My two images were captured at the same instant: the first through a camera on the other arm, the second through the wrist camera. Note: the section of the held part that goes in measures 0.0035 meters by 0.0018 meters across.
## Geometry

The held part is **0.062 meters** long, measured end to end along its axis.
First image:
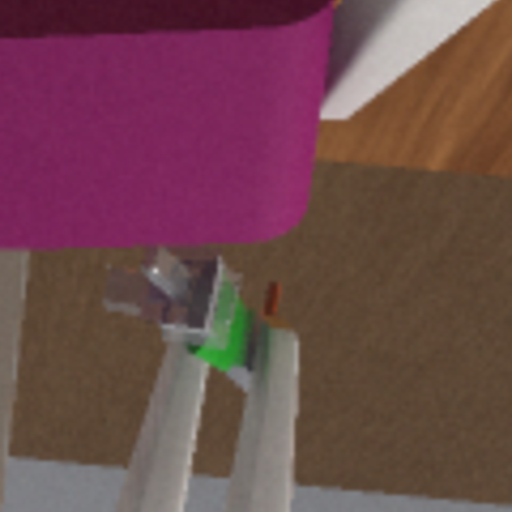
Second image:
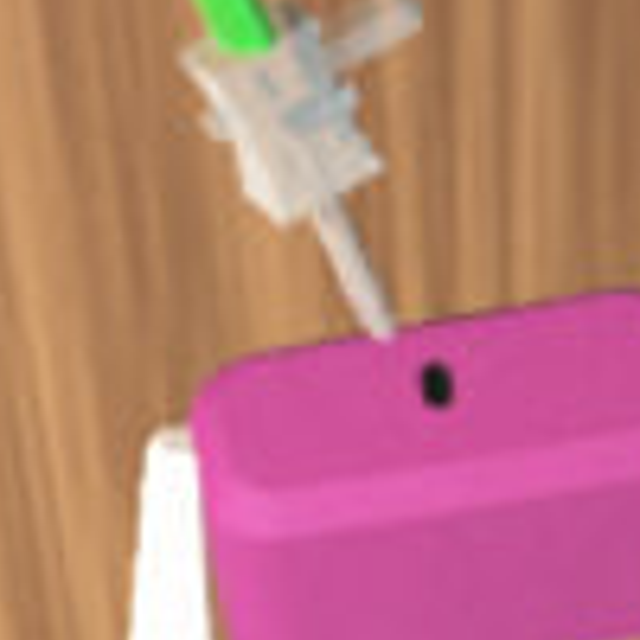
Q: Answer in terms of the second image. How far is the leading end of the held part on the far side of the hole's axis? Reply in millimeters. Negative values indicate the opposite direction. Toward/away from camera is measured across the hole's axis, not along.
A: -1

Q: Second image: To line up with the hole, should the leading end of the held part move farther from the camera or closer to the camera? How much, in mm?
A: 1 mm farther

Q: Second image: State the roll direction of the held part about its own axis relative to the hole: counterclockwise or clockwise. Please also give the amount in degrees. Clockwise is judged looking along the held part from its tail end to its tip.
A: Hard to tell from this view: somewhere between 13° counterclockwise and 49° counterclockwise. A closer look or another angle would help.

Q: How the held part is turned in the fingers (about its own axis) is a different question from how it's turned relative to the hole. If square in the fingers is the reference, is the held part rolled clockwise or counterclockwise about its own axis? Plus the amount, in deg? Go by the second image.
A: Can't tell exactly from this view: somewhere between 4° clockwise and 32° counterclockwise. A closer look or another angle would help.

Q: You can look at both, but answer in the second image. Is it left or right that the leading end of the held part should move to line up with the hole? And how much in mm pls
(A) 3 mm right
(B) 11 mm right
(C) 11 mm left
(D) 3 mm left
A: A

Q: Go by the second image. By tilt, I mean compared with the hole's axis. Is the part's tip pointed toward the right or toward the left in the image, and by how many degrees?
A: Toward the right, 20°

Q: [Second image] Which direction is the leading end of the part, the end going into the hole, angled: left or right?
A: right

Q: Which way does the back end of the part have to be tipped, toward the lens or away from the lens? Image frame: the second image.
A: Toward the lens

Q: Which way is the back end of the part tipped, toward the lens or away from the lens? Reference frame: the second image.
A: Away from the lens
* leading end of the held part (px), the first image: (151, 255)
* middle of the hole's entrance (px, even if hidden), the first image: (116, 195)
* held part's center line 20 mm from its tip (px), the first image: (198, 302)
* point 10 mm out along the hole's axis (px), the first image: (116, 272)
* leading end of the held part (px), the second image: (384, 331)
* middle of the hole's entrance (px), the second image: (436, 385)
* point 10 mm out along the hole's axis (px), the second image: (433, 295)
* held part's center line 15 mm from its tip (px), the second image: (291, 134)
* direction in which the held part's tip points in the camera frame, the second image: [0.47, 0.75, 0.46]
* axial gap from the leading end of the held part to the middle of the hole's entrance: 8 mm
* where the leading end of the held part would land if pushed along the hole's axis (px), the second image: (389, 397)
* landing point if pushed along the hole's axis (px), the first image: (152, 196)
